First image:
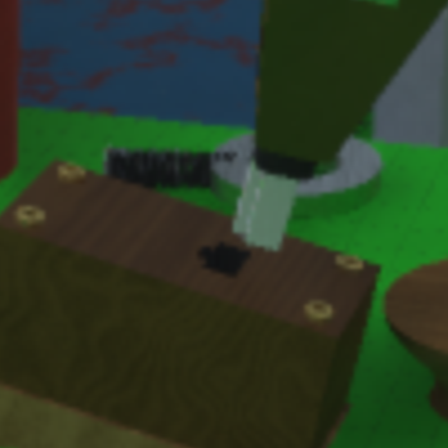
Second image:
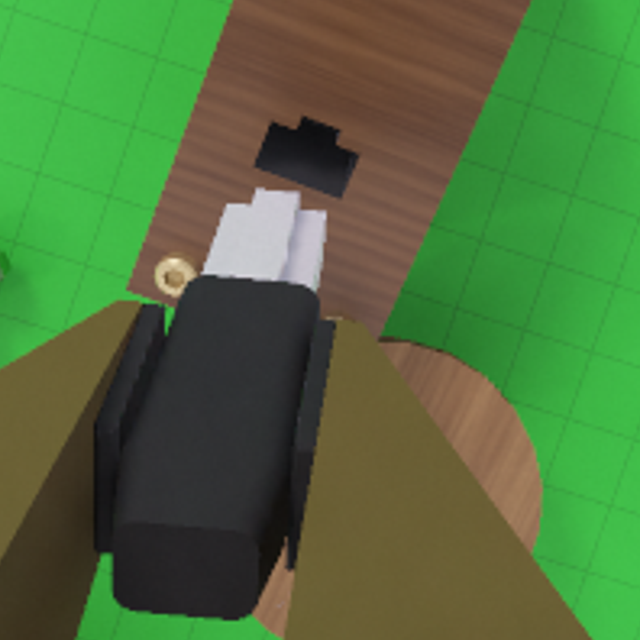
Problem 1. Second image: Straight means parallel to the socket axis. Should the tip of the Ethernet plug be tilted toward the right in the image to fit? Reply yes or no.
yes

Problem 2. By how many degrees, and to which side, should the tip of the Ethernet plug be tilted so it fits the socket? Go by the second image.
2° to the right

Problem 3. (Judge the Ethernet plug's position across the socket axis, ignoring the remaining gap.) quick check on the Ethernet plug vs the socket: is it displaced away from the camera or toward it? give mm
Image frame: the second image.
away from the camera, 5.3 mm

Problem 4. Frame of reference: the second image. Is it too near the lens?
No

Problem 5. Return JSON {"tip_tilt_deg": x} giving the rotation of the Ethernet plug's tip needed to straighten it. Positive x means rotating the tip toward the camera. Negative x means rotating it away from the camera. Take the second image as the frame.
{"tip_tilt_deg": -3}

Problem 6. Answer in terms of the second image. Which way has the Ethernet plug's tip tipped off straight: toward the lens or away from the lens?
Toward the lens, by 3°.

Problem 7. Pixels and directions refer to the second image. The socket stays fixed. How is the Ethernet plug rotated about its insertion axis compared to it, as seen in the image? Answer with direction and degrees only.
counterclockwise 16 degrees

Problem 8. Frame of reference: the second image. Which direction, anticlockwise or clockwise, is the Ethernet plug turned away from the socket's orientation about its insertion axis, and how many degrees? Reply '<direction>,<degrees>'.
anticlockwise,16

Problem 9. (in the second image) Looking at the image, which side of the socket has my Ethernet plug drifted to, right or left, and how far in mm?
Left, 1.1 mm

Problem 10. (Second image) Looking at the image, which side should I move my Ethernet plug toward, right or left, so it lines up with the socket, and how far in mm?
Right, 1.1 mm
